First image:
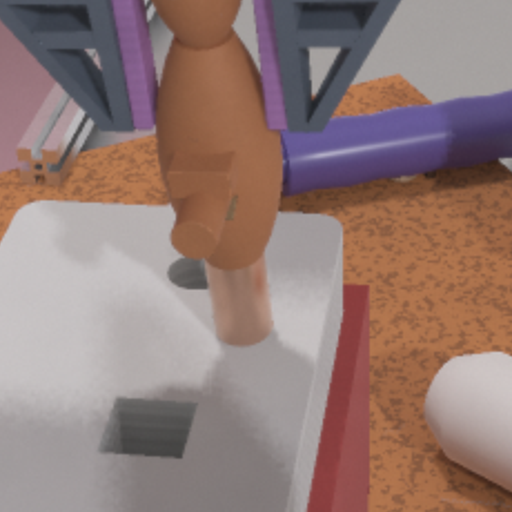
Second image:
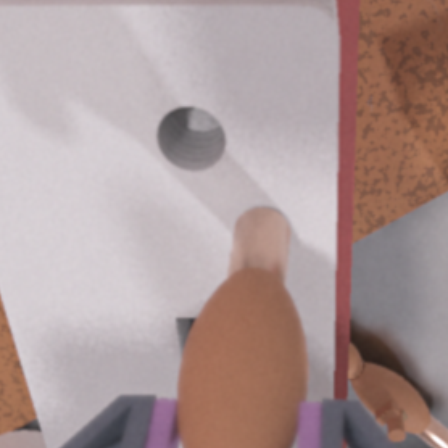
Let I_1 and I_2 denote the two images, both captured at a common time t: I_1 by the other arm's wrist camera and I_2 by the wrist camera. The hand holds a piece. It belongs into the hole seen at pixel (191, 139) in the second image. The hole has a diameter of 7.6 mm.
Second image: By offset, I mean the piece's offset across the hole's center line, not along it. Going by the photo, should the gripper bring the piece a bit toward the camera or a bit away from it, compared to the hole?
A bit toward the camera, 10 mm.
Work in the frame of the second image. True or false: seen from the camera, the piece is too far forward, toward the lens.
False
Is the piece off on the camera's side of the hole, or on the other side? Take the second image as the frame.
the other side
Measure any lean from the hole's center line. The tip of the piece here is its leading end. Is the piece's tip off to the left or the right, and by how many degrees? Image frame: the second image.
The right, 2°
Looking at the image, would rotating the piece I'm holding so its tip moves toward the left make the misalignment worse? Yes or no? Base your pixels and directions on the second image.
No
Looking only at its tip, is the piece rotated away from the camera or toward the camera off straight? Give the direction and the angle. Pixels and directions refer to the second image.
Toward the camera, 6°
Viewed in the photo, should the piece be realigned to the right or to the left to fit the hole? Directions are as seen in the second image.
Left
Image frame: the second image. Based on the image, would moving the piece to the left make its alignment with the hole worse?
No
